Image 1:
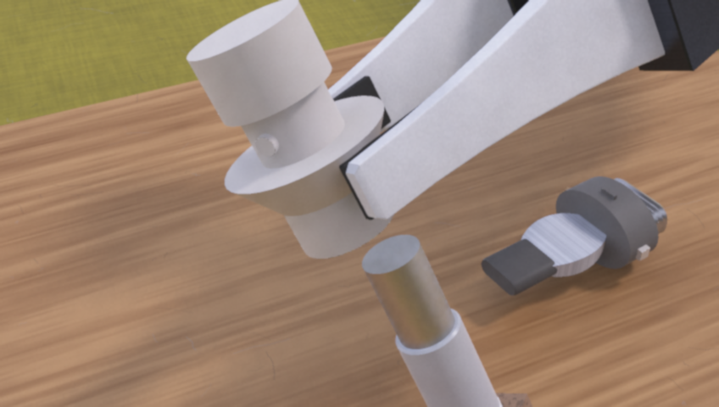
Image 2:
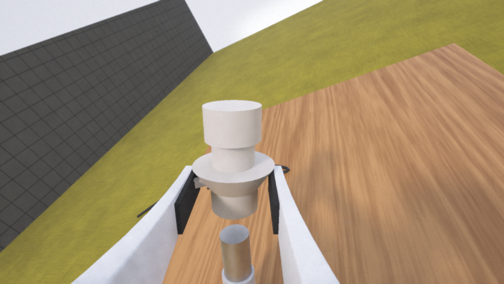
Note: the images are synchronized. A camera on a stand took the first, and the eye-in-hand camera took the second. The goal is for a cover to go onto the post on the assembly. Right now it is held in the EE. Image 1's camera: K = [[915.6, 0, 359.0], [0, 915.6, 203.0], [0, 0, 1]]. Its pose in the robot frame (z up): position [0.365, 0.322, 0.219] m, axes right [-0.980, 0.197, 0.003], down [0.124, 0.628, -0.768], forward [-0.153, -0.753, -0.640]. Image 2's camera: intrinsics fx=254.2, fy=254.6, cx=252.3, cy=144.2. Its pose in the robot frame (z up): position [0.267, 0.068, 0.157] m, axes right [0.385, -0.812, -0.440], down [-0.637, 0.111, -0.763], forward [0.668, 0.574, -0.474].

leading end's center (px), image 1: (349, 228)
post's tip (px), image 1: (390, 253)
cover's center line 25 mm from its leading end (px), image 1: (303, 142)
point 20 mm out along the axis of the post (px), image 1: (359, 189)
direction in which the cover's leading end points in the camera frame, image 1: [0.43, 0.81, 0.40]
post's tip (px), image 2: (234, 233)
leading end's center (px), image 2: (234, 206)
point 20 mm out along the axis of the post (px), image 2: (231, 200)
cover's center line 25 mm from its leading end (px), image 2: (233, 163)
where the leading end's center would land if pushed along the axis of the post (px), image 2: (236, 225)
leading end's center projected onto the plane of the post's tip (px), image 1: (369, 268)
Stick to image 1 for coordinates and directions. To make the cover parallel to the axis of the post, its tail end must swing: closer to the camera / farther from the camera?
closer
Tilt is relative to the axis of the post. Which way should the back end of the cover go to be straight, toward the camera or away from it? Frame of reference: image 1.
Toward the camera, by 3°.
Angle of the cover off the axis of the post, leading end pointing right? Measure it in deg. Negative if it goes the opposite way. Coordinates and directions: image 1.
1
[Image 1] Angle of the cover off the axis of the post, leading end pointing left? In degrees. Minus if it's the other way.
-1
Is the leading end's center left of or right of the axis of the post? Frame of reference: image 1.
left
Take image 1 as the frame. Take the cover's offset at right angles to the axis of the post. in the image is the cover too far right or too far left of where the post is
too far left
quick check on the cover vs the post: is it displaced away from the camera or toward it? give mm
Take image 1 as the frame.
toward the camera, 1.9 mm
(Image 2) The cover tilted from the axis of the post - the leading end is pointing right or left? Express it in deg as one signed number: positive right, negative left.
-3
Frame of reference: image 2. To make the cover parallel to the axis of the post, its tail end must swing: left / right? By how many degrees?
3° left
